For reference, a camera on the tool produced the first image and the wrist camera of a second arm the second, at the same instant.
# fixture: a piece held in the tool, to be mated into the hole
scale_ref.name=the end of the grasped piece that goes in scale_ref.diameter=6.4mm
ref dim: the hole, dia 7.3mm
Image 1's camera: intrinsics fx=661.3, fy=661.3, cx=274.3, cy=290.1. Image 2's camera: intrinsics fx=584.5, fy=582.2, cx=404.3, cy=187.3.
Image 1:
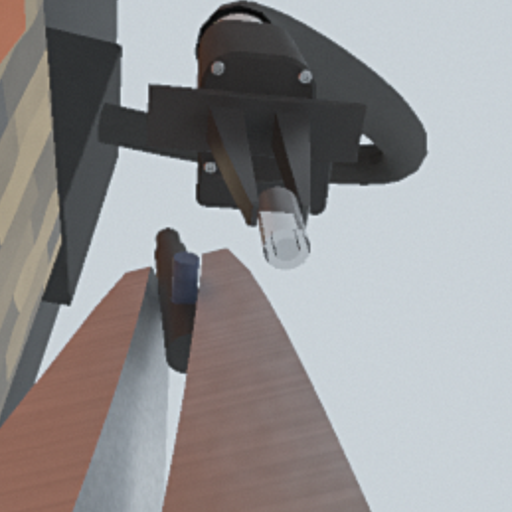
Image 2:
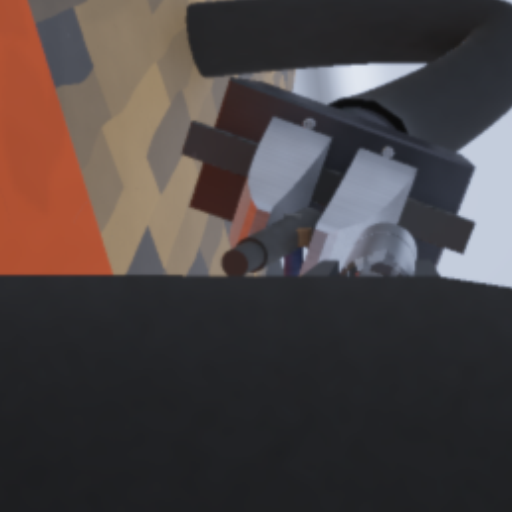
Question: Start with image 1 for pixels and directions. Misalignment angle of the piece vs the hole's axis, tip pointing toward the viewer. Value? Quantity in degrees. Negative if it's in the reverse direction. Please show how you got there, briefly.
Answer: If it were straight, the piece would be seen about 29° from end-on
It's seen about 28° from end-on
Its tail end leans 29 - 28 = 1° toward the viewer, so its tip points away from the viewer
So: -1
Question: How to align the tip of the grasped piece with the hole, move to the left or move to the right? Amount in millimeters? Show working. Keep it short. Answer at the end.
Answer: Tip at [167, 238], hole at [287, 249]
Gap along the axis ≈ 3.3 mm
Pushed straight in, it lands at [168, 232]
Its miss has a component of 116.7 px to the left
Scale that way ≈ 3.75 px/mm
Offset = 116.7 / 3.75 = 31.1 mm
So: right, 31.1 mm
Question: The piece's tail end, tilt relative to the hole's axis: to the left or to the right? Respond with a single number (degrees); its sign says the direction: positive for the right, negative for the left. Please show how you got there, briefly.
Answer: Tip at [167, 238]
30 mm back along its center line: [180, 300]
If it were straight, that would be at [163, 303]
The difference has a component of 16.8 px to the right
At about 4.58 px/mm, that's 16.8 / 4.58 = 3.7 mm
Its tail end leans asin(3.7 / 30) = 7° that way, so its tip points to the left
So: 7
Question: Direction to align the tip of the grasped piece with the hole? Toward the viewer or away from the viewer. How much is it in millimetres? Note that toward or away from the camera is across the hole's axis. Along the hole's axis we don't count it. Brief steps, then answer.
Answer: Image 1: tip at [167, 238], hole at [287, 249]
Image 2: tip at [234, 263], hole at [384, 253]
Let g be the gap along the axis, d the offset away from image 1's camera, and s the offset to the right in image 1
s ≈ -31.1 mm
In image 1 it looks -10.2 mm out along the axis: 0.51 g + 0.85 d + 0.15 s = -10.2
In image 2 it looks -10.2 mm out along the axis: 0.26 g + 0.96 d + 0.09 s = -10.2
Solving: g = 3.6 mm, d = -8.7 mm
So: away, 8.7 mm
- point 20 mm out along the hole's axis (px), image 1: [296, 289]
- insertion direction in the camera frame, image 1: [-0.10, -0.54, 0.83]
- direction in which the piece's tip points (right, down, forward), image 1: [-0.23, -0.52, 0.82]
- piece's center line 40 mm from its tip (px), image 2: [297, 229]
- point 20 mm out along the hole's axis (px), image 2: [390, 232]
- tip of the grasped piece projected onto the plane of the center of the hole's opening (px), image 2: [229, 268]
